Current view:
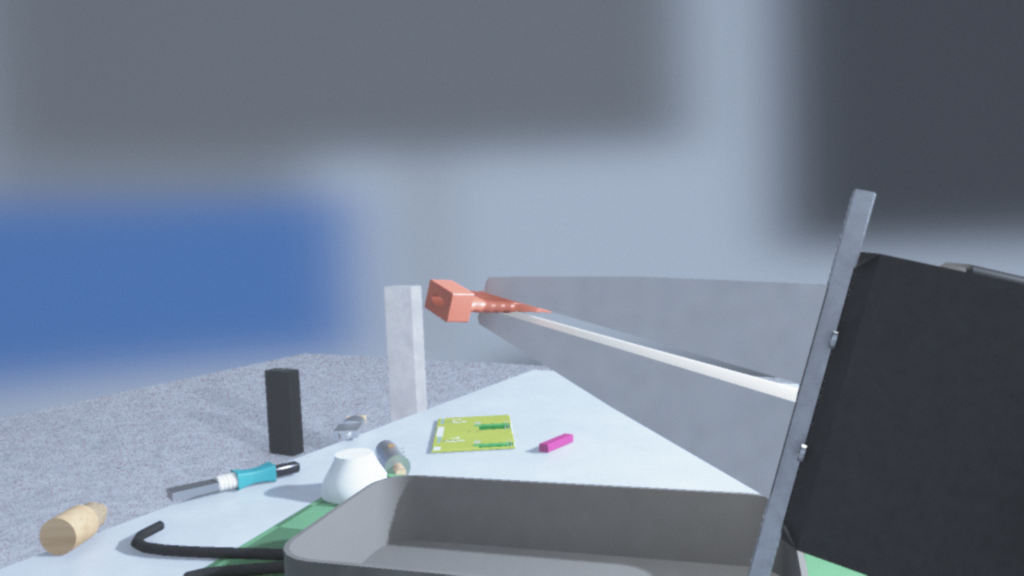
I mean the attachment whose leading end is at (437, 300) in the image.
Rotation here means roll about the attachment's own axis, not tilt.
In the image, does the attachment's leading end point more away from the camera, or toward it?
Toward
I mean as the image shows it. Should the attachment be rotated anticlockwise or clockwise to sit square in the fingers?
Anticlockwise
